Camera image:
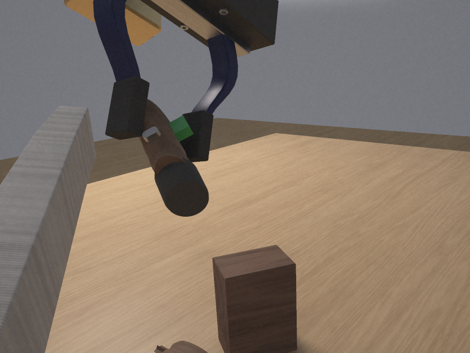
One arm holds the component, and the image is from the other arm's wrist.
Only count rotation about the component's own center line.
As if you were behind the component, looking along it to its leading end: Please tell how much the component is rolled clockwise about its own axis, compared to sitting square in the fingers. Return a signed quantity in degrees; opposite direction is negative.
-27
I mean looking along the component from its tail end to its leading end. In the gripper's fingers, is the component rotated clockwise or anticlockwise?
anticlockwise
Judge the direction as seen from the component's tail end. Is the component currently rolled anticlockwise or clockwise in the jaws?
anticlockwise
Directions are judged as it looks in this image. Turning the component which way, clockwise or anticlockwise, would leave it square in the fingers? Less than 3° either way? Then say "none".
anticlockwise
